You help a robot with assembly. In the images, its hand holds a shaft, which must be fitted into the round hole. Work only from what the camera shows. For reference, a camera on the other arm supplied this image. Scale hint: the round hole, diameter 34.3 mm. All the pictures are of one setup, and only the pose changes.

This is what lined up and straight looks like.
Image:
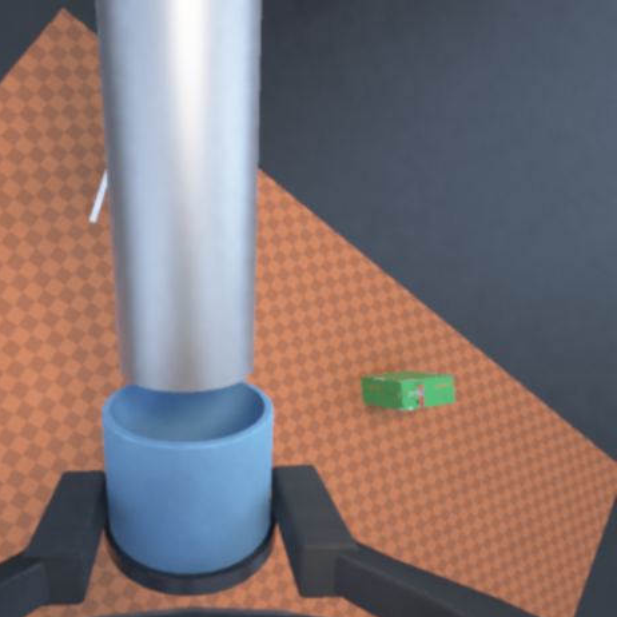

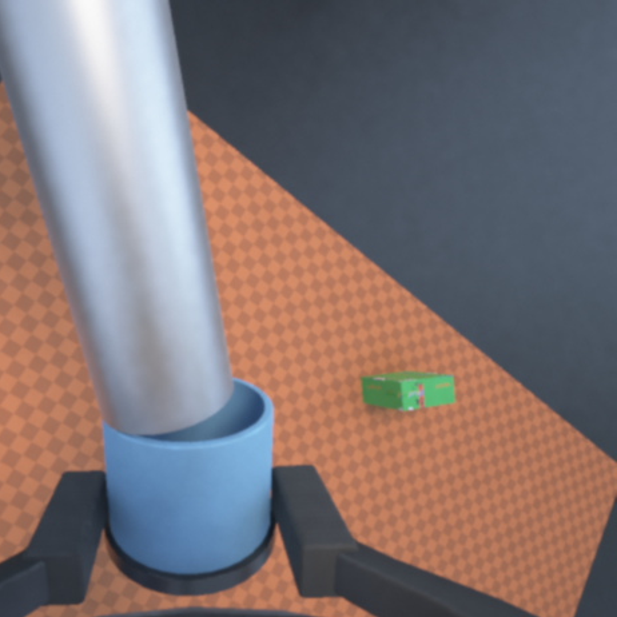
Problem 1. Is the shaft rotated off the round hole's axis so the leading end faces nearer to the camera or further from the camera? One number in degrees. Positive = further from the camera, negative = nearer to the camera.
5

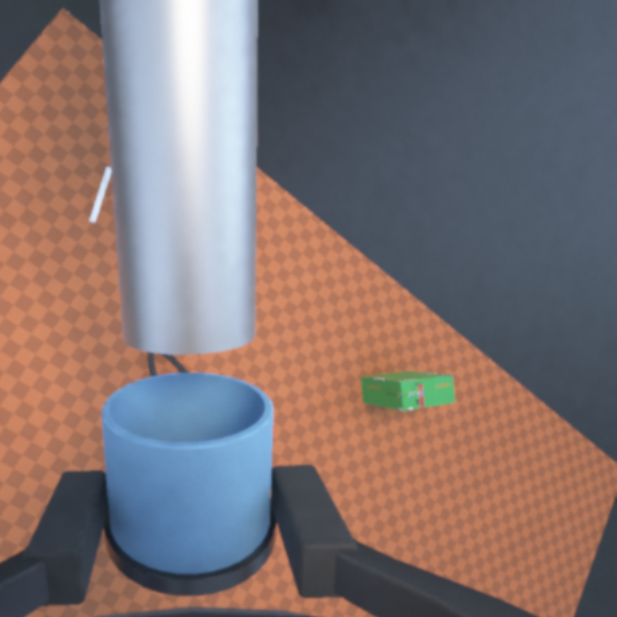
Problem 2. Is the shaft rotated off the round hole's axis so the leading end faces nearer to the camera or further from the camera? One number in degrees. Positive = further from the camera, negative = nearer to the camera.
-1
